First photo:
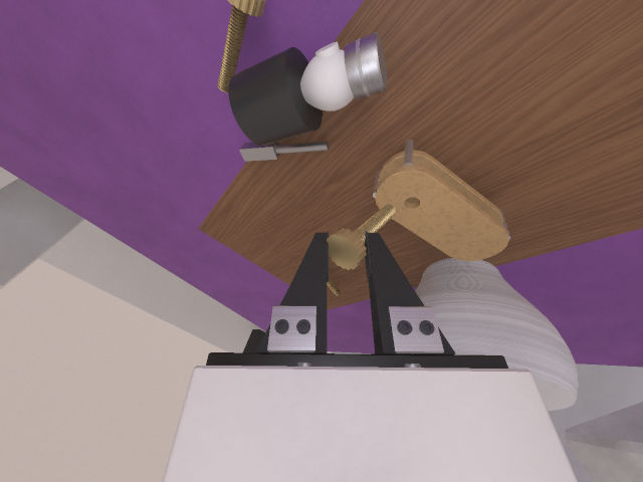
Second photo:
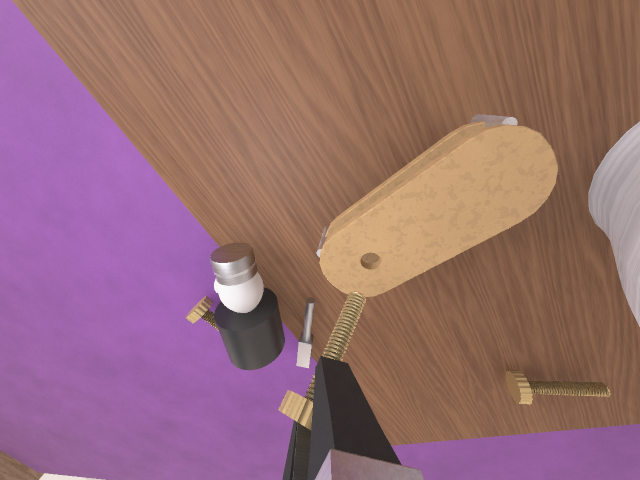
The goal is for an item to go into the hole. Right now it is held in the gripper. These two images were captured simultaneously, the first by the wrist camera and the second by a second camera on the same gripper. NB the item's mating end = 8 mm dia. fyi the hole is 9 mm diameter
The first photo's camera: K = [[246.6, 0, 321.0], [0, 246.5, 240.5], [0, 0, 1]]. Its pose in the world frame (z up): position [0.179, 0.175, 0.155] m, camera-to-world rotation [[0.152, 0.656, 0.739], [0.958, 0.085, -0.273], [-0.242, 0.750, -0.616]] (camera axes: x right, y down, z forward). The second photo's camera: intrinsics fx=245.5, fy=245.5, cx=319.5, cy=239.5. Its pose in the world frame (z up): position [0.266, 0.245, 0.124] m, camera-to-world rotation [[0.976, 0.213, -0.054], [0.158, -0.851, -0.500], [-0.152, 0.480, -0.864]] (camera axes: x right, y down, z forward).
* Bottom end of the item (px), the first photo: (390, 209)
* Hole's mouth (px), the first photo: (412, 202)
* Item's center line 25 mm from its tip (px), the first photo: (368, 228)
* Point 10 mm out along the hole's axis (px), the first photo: (411, 214)
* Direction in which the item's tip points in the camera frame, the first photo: [0.62, -0.47, 0.62]
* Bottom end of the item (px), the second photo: (357, 296)
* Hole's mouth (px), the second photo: (370, 261)
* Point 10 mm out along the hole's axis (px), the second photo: (371, 274)
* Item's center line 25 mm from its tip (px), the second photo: (334, 350)
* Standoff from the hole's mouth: 10 mm
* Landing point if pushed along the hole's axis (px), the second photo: (358, 281)
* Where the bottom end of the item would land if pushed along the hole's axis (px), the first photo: (391, 198)

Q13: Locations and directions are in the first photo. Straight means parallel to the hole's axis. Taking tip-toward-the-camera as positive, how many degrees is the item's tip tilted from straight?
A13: -16 degrees

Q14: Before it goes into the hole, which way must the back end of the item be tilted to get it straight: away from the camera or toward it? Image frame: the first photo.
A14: The back end must be tilted 16° away from the camera.

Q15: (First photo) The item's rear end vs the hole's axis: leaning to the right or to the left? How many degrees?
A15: 22° left

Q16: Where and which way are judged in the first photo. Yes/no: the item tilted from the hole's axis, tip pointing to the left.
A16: No

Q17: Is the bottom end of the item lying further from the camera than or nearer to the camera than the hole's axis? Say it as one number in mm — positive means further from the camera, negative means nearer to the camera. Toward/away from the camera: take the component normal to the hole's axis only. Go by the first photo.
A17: -3

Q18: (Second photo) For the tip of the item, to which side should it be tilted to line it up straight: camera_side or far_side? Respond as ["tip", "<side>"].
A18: ["tip", "far_side"]
